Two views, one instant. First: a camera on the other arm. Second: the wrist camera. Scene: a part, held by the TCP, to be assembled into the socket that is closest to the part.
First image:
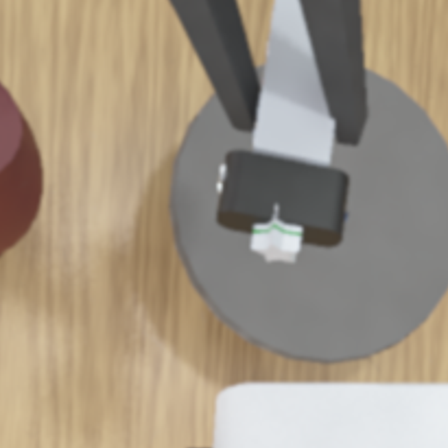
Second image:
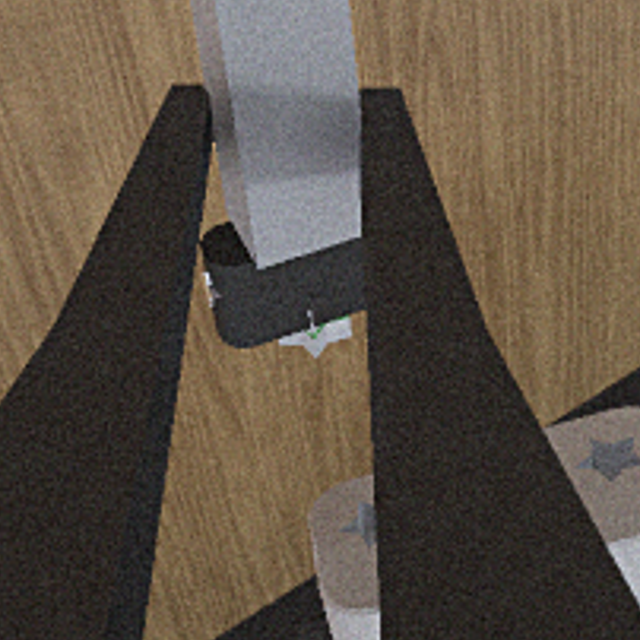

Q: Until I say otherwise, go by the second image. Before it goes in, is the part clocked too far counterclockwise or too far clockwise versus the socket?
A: counterclockwise
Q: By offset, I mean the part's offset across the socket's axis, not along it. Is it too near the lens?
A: Yes
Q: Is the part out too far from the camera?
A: No
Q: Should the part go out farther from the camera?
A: Yes
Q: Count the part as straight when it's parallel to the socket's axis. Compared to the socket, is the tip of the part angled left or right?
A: Left.
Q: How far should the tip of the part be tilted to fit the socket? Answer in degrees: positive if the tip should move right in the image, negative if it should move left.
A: +6°
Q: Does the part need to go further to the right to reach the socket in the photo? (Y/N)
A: Y
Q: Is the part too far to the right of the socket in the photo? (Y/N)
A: N
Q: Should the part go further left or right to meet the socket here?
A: right
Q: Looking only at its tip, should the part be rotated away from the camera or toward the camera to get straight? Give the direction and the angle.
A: Toward the camera, 10°
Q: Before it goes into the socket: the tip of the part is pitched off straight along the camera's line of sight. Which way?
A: Away from the lens
